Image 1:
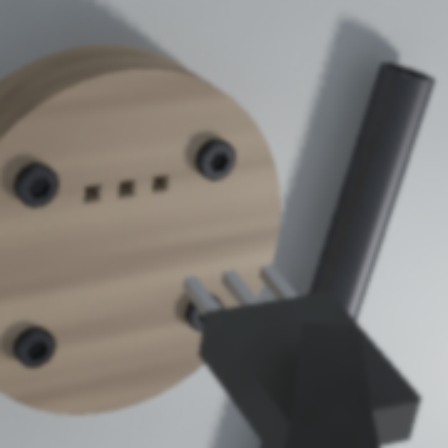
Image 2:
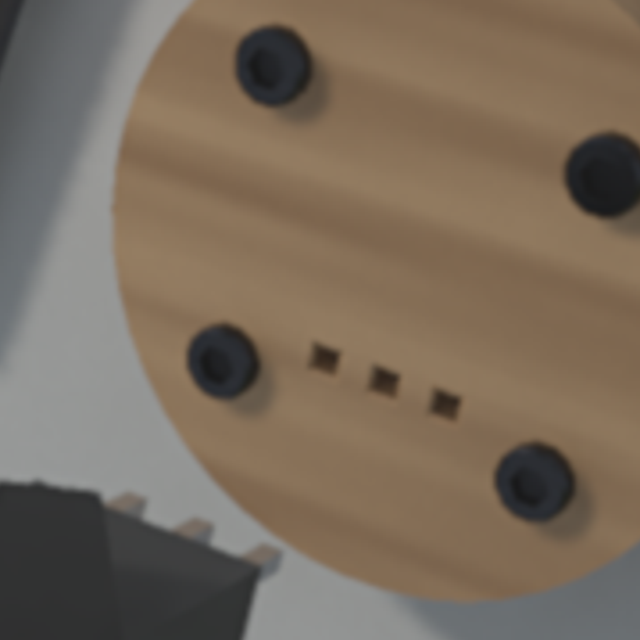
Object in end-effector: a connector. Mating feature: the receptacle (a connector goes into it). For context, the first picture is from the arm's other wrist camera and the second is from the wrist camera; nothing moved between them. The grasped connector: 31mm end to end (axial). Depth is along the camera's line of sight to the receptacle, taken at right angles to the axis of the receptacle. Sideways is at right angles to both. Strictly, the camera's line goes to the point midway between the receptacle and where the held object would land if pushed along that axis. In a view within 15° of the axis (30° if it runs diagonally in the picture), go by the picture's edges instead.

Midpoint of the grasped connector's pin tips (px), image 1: (228, 276)
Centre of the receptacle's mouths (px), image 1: (126, 188)
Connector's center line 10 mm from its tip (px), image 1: (266, 324)
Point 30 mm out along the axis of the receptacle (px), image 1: (243, 281)
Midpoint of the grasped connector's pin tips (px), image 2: (202, 530)
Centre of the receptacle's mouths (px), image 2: (384, 384)
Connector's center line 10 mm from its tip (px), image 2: (135, 566)
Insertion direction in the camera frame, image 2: [0.56, -0.35, 0.76]
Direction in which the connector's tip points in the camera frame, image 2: [0.48, -0.24, 0.85]
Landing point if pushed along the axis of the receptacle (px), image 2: (403, 399)
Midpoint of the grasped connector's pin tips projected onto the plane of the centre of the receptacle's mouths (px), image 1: (115, 186)
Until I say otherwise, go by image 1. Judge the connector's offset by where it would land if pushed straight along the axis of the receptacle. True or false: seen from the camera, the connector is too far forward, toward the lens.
True
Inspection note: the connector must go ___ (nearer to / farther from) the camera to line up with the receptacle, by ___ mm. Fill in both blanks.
Farther from, 1.7 mm
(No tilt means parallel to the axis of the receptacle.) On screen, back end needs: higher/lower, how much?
Higher, 9°
